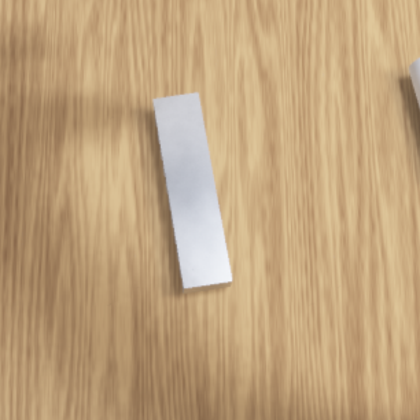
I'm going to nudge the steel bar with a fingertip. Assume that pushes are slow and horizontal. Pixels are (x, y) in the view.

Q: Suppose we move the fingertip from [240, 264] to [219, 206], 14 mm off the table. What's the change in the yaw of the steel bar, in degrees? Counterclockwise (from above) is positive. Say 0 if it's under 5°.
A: 0
